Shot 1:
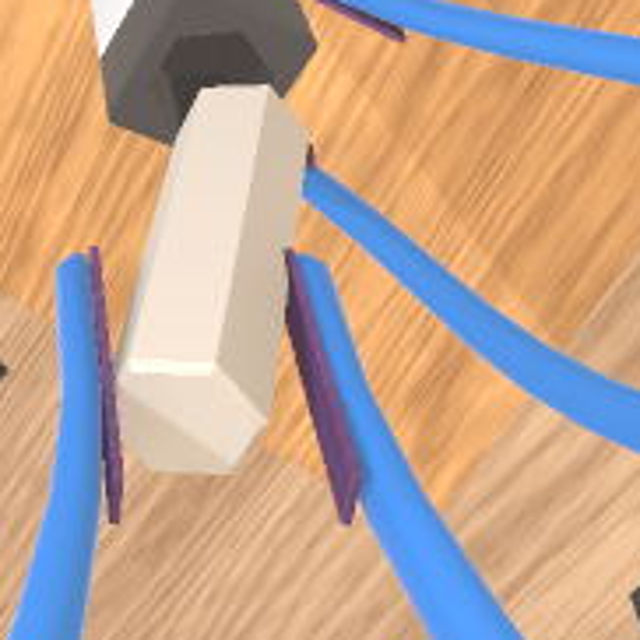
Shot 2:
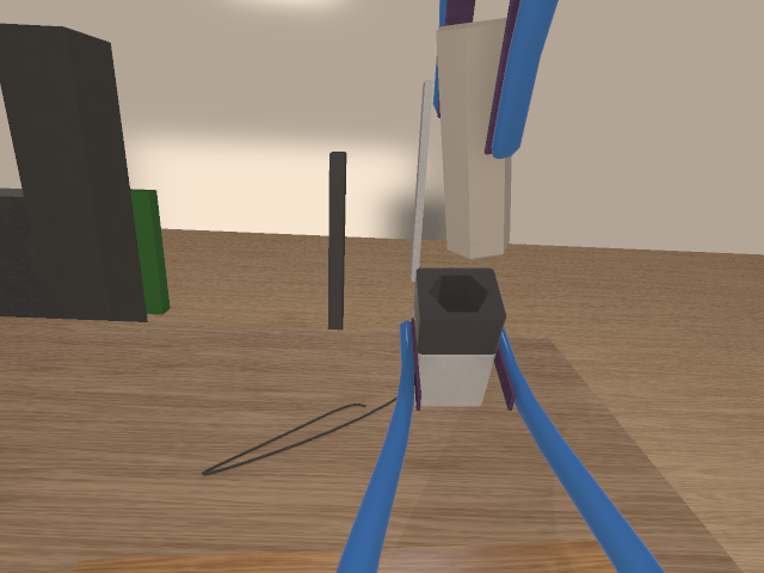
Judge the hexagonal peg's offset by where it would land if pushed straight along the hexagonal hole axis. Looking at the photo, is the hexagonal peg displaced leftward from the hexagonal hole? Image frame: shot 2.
No
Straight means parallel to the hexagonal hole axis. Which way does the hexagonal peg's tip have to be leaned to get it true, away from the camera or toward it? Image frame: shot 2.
Away
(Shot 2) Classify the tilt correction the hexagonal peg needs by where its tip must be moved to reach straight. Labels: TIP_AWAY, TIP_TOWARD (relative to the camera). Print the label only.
TIP_AWAY
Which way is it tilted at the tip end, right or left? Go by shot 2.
right
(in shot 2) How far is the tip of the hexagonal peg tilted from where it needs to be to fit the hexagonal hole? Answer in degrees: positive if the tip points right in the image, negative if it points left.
+10.0°
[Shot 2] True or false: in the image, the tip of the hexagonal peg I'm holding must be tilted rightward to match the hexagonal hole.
False
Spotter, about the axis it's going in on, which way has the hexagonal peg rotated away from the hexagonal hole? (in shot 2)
Counterclockwise
